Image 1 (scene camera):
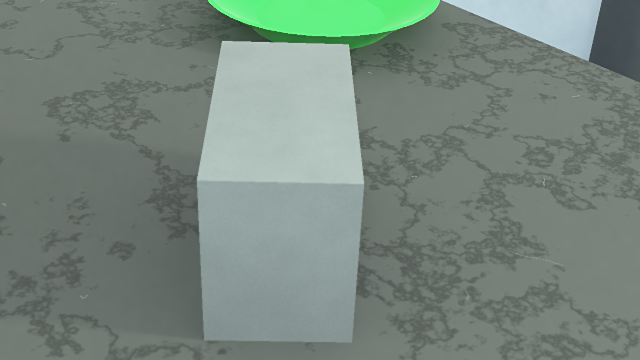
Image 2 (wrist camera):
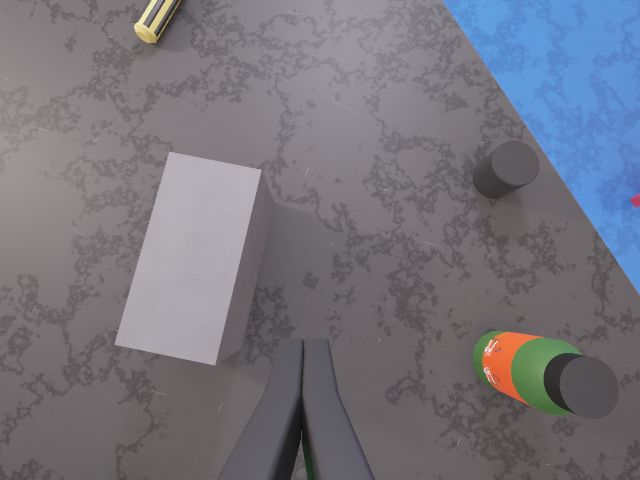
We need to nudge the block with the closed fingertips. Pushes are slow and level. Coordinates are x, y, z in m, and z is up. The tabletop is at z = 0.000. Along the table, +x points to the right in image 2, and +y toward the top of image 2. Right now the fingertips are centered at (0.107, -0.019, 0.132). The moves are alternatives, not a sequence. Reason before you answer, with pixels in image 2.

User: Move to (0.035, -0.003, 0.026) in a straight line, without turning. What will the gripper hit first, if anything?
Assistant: Path of the gripper's tip: (304, 362) to (194, 308)
Height above the table: 0.132 m to 0.026 m
After 0.075 m, a finger hits the block at (221, 339).
Answer: The block

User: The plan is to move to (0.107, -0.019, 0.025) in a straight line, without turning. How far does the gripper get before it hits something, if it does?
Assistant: Path of the gripper's tip: (304, 362) to (308, 333)
Height above the table: 0.132 m to 0.025 m
Nothing is in the way.
Answer: All the way

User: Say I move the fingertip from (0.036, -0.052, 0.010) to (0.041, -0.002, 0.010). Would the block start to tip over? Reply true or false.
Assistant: Center of mass: (209, 260)
Path: (199, 385) to (211, 306)
The push is 0.010 m up, and the edge of the base is 0.053 m past the center of mass.
Tipping takes table friction over about 5.3, and most tables have less.
Answer: false

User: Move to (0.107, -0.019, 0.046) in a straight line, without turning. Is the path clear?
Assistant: Path of the gripper's tip: (304, 362) to (308, 337)
Height above the table: 0.132 m to 0.046 m
Nothing is in the way.
Answer: Yes.
